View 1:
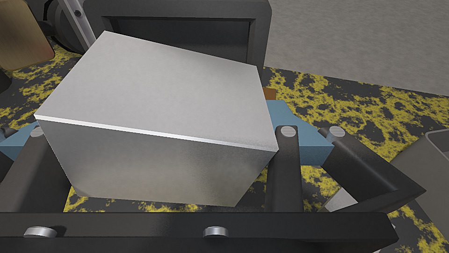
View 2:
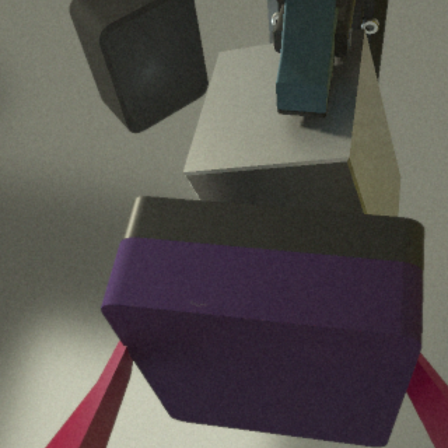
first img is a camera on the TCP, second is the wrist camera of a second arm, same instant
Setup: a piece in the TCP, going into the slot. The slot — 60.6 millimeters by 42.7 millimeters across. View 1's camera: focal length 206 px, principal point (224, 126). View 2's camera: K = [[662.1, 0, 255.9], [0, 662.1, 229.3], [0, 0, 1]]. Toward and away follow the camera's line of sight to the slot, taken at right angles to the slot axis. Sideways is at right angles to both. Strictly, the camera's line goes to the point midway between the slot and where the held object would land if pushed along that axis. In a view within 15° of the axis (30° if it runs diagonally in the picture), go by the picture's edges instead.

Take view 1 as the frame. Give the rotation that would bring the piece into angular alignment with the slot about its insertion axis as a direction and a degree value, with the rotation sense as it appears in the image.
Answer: anticlockwise 15 deg
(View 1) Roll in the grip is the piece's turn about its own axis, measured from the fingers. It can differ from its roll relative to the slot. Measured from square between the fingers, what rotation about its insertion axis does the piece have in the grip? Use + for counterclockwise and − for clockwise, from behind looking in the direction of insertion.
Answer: -15°
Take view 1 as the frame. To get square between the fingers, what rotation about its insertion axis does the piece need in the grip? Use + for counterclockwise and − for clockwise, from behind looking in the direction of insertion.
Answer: 15°
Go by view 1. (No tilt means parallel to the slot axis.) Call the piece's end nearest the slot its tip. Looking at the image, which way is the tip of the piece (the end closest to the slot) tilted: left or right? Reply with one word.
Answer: left
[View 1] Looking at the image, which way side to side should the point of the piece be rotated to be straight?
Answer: Right
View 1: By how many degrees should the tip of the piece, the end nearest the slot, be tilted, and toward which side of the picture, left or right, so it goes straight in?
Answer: 4° to the right
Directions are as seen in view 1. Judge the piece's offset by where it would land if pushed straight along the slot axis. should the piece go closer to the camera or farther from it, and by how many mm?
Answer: closer to the camera, 1.9 mm
